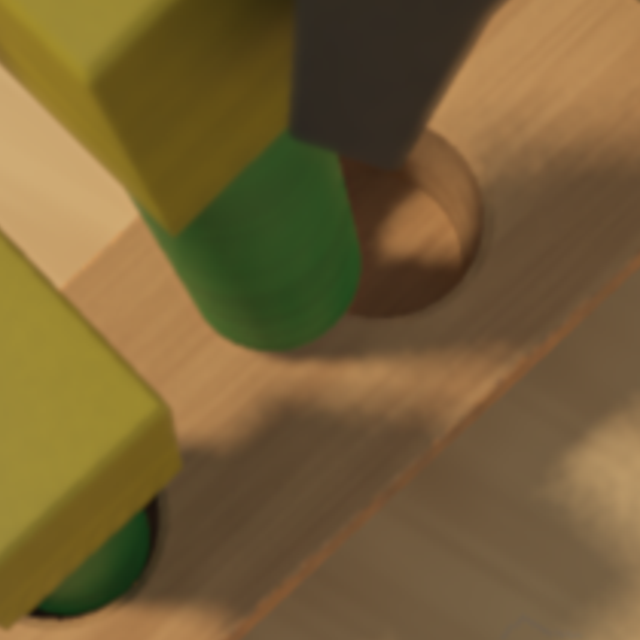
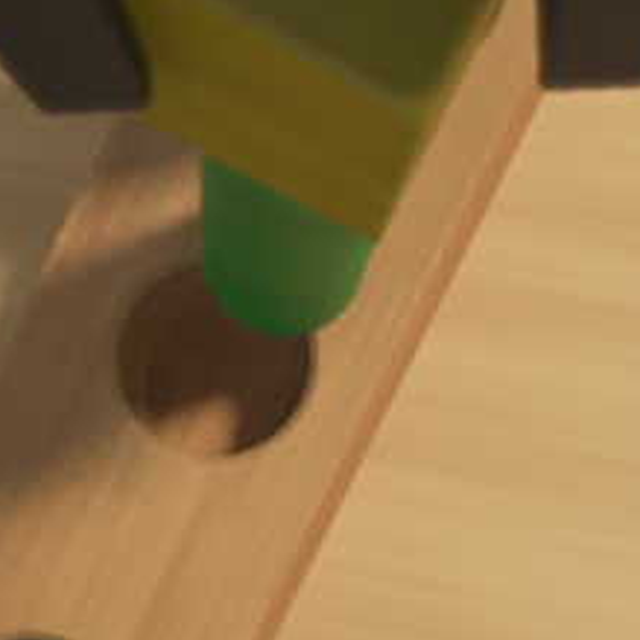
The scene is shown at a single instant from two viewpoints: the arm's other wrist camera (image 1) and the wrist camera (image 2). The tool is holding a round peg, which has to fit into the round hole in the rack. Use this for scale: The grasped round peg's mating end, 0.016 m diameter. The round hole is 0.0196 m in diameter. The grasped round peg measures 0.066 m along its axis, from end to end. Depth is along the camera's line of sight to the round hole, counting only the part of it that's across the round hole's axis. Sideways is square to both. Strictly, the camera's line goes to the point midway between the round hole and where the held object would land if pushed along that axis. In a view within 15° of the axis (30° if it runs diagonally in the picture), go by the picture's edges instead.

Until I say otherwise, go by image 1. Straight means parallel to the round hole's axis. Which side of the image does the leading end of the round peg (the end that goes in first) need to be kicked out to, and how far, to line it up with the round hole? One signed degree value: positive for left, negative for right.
10°
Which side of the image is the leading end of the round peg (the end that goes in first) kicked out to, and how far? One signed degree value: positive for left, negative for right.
-10°
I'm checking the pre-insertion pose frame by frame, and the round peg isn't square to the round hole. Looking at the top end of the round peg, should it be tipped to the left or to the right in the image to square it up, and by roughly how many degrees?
To the right, about 10°
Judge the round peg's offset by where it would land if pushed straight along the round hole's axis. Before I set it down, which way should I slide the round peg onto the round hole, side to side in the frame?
Right
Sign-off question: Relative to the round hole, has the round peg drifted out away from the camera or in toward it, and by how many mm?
In toward the camera, 7.8 mm
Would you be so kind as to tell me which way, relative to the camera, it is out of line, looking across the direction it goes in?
Toward the camera
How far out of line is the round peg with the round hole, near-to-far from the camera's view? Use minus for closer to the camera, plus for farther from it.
-7.8 mm
